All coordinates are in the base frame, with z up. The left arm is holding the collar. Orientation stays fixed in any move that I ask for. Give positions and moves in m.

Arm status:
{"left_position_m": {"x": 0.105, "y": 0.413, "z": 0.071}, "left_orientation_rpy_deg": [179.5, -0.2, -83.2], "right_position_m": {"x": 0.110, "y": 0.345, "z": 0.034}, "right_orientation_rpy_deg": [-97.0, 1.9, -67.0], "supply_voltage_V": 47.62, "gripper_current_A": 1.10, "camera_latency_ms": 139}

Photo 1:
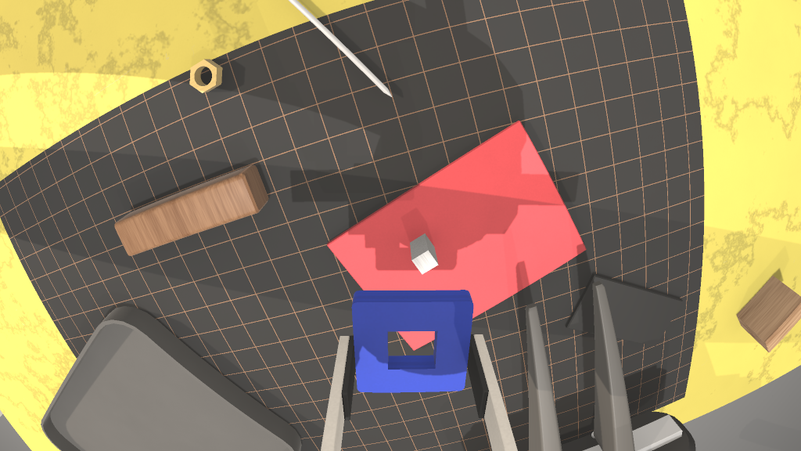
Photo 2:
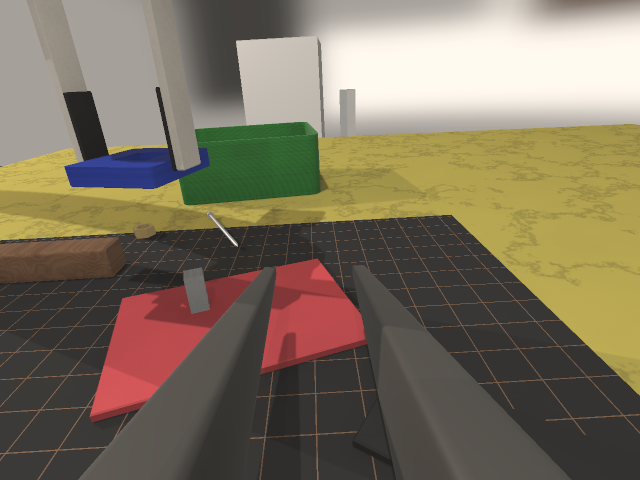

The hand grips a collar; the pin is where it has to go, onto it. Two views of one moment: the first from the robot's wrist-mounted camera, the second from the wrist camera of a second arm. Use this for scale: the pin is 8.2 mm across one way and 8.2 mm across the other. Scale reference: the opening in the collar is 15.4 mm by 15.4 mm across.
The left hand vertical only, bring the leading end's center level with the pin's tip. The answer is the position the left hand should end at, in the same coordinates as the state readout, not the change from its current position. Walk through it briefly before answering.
Now at {"x": 0.105, "y": 0.413, "z": 0.071}
Move by {"x": 0.000, "y": 0.000, "z": -0.046}
x: 0.105 + 0.000 = 0.105
y: 0.413 + 0.000 = 0.413
z: 0.071 - 0.046 = 0.025
Final answer: {"x": 0.105, "y": 0.413, "z": 0.025}
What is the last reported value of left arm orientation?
[179.5, -0.2, -83.2]
